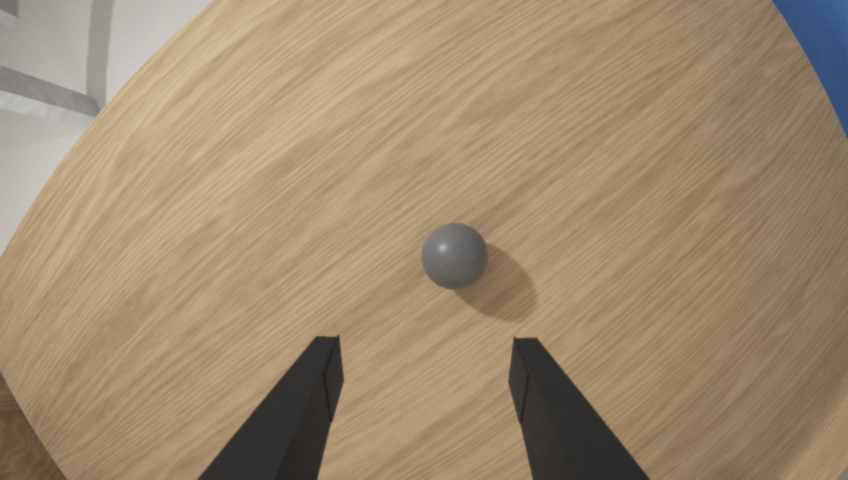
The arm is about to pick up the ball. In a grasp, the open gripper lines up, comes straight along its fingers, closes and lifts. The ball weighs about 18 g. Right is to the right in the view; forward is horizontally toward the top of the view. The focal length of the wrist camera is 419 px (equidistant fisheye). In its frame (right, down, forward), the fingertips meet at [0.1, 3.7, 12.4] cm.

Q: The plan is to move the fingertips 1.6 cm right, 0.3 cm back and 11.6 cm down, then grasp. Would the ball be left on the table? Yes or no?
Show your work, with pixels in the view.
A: Open fingertips: [408, 299] and [498, 299]
Their height above the table: 2.0 cm
Way in: clear.
The fingers overlap it by 0.4 cm from their tips.
They meet a corner or a slope.
That's too steep for friction to hold.
Answer: Yes

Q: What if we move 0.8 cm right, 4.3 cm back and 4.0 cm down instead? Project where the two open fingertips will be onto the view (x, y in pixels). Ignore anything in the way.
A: [382, 424] and [504, 423]

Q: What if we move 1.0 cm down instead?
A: [347, 349] and [504, 350]

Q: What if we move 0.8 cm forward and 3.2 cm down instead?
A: [358, 312] and [495, 313]

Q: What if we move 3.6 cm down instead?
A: [360, 329] and [493, 330]
